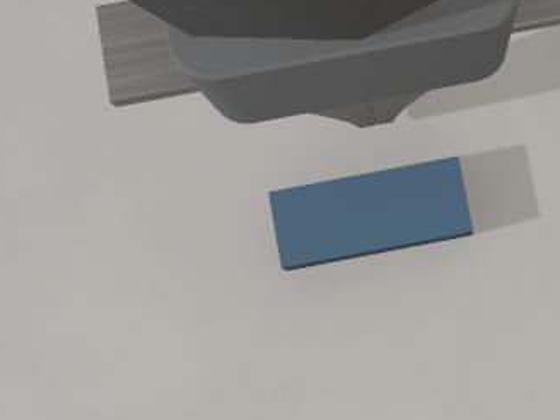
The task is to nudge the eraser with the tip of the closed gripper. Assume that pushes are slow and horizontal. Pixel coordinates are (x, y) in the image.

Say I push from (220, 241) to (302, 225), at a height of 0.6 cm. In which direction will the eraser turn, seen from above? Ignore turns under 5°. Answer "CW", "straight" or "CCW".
straight
